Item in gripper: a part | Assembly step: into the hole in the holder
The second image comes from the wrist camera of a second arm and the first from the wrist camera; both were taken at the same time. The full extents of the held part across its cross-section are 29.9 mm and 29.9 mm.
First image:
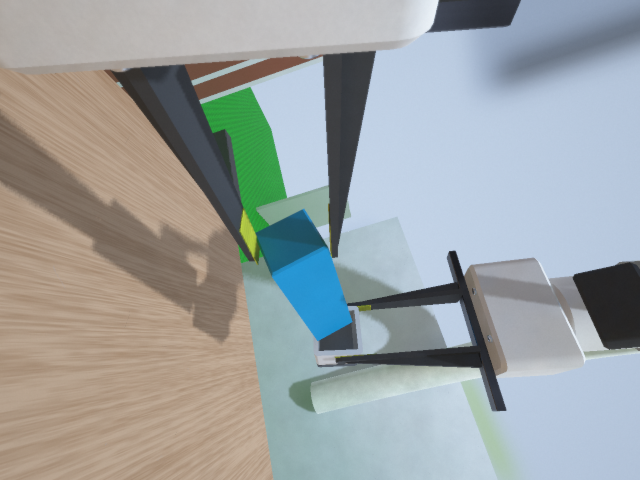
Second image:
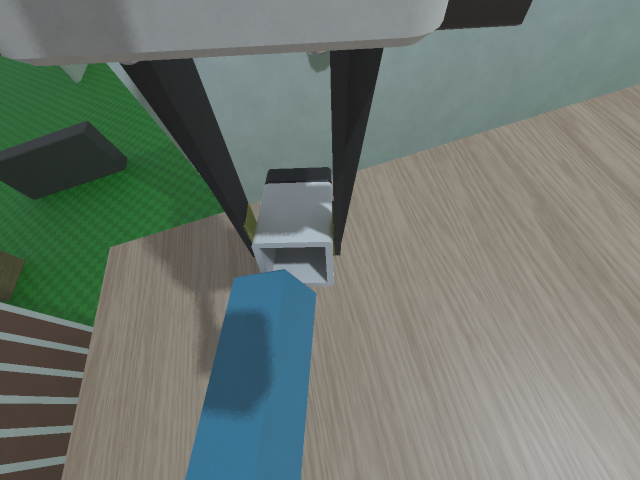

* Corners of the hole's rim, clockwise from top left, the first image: [317, 311], [354, 310], [358, 349], [318, 351]
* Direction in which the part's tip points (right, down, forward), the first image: [0.20, 0.56, 0.80]
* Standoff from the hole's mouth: 5.2 mm

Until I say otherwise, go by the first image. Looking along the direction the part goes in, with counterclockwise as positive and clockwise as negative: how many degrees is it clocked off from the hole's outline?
24°

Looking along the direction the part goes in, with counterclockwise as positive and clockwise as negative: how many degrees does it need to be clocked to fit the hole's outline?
-24°
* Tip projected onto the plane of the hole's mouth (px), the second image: [277, 275]
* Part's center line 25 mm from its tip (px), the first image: [320, 302]

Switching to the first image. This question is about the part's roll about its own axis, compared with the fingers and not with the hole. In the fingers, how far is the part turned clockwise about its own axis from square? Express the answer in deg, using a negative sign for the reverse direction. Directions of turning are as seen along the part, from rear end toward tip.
-24

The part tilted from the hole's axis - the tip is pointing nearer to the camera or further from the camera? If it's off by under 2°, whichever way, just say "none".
Nearer
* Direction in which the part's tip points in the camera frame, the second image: [0.07, -0.85, 0.51]
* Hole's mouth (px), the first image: [336, 329]
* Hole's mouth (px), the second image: [295, 266]
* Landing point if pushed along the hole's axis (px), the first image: [326, 317]

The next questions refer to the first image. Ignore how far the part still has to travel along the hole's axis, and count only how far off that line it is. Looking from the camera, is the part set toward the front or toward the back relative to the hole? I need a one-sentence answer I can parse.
It is set toward the back.

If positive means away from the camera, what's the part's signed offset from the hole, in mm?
+9.8 mm
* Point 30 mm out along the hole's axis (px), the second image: [291, 323]
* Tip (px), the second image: [276, 284]
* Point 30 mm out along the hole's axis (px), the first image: [337, 318]
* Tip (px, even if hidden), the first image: [326, 315]
